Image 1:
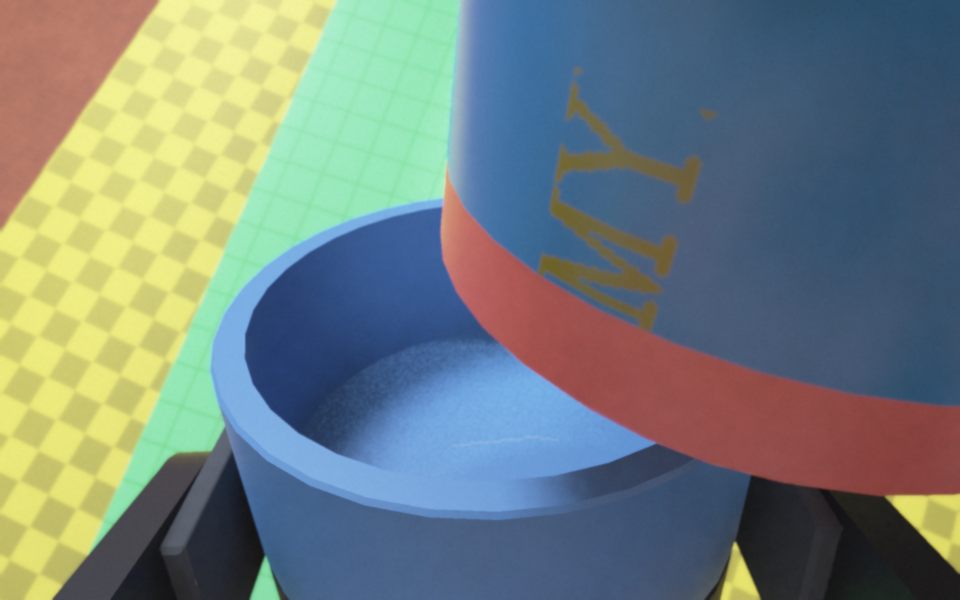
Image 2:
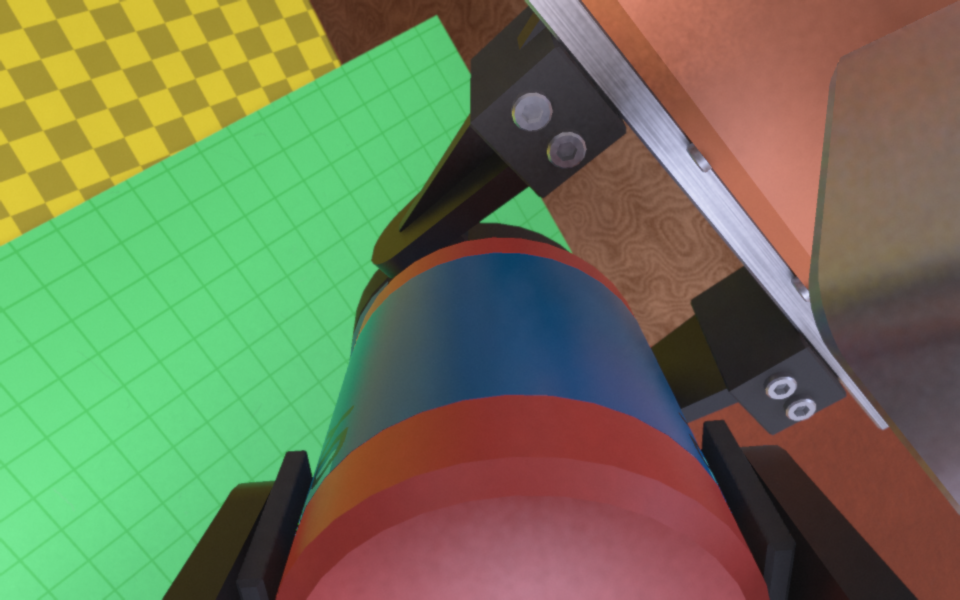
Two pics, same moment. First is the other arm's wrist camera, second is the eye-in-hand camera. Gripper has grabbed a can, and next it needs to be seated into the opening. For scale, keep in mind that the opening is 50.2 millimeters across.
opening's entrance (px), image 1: x=490, y=301
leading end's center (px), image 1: x=729, y=280
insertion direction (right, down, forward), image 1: [0.04, 0.84, 0.53]
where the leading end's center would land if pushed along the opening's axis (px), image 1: x=708, y=394
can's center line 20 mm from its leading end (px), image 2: x=504, y=446
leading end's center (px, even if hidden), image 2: x=498, y=367

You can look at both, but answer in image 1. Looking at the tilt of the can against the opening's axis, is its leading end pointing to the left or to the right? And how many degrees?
left, 8 degrees

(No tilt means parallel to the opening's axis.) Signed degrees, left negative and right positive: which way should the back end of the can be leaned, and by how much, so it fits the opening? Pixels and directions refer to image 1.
-8°
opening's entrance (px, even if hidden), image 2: x=493, y=433

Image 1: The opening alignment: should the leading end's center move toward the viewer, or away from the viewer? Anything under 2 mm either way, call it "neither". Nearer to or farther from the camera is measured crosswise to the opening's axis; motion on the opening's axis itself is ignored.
away

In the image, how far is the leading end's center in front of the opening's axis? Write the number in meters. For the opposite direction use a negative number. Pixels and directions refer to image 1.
+0.0128
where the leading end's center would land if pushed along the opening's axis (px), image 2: x=491, y=327
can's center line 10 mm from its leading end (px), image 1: x=773, y=158

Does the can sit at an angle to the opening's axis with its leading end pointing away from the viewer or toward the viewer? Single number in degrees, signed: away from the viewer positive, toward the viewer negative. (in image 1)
+1
